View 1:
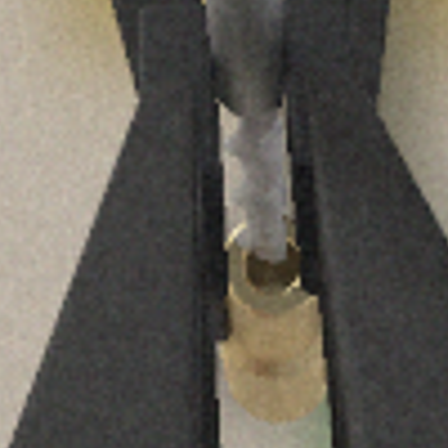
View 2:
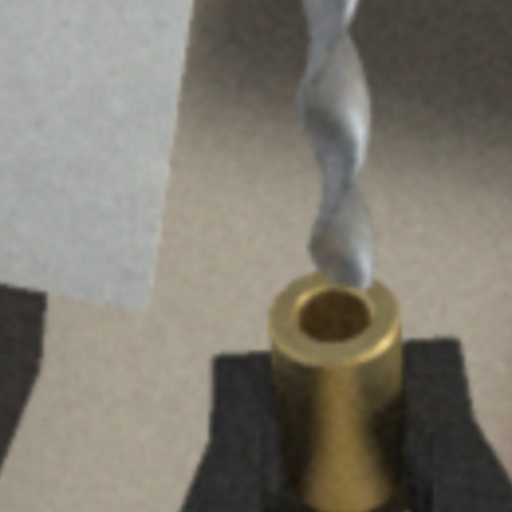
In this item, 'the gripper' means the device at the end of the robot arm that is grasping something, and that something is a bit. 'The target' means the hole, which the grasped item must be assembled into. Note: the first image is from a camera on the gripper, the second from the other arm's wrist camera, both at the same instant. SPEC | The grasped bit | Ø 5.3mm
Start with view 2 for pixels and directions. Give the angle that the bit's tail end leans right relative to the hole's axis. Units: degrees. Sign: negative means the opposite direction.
0
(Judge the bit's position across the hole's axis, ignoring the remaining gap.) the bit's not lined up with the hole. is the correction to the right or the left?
to the left
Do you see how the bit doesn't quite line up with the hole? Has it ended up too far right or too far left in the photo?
It's ended up too far right.
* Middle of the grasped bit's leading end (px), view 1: (261, 244)
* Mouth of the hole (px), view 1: (272, 264)
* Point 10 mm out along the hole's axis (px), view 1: (271, 235)
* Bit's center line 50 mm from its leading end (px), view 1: (247, 44)
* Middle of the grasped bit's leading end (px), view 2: (343, 272)
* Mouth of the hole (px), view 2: (333, 313)
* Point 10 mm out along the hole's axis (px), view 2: (326, 222)
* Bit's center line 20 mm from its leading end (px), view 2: (329, 62)
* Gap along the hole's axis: 5.1 mm
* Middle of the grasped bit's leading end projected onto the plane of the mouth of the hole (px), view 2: (346, 317)
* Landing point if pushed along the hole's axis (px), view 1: (262, 259)
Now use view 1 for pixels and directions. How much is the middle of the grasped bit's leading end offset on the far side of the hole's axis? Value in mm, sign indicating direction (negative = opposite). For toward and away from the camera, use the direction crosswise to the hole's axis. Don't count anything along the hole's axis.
0.6
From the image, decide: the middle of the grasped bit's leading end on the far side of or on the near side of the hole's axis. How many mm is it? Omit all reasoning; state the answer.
Far side, 0.6 mm
